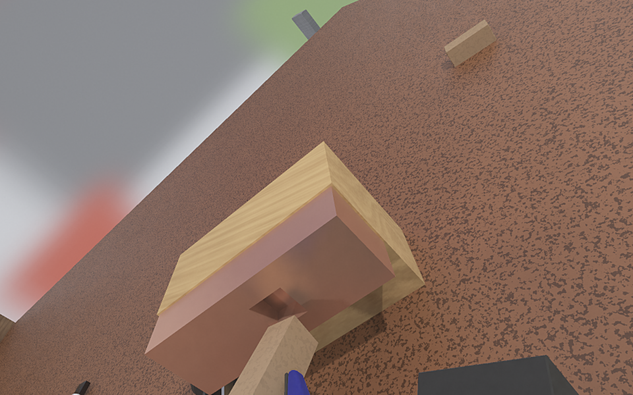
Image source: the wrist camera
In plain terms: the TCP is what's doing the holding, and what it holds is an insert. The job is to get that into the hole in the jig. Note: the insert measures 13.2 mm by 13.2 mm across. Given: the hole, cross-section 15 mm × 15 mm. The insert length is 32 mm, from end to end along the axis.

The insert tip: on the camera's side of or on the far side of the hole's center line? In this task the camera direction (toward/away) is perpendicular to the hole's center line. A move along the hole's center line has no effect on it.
Far side
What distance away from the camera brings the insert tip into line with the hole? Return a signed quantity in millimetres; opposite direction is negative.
-4.0
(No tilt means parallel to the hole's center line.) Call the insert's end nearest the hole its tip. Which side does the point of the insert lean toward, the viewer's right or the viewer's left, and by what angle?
The viewer's right, 21°
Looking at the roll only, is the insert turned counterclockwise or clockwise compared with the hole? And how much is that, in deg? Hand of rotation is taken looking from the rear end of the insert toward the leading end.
1° counterclockwise
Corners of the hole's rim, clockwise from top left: (248, 309), (280, 287), (308, 311), (277, 331)
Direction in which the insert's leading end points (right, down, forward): [0.31, -0.43, 0.85]
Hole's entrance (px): (278, 310)
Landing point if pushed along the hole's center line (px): (293, 318)
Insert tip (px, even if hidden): (293, 333)
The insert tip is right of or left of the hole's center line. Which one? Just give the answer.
Right
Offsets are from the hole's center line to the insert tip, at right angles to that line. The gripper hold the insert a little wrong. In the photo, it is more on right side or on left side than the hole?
Right side
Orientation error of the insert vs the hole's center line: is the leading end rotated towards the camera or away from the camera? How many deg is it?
1° away
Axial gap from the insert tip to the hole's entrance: 7.4 mm
